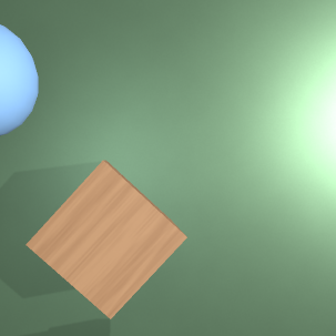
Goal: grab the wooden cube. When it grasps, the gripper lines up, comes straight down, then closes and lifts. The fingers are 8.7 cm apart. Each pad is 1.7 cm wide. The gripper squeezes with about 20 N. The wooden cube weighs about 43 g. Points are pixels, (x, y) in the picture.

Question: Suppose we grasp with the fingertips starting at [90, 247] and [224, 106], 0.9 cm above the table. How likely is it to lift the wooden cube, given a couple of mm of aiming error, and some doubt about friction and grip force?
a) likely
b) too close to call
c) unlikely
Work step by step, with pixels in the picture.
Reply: Way in: a finger hits the wooden cube at [65, 252].
Answer: c
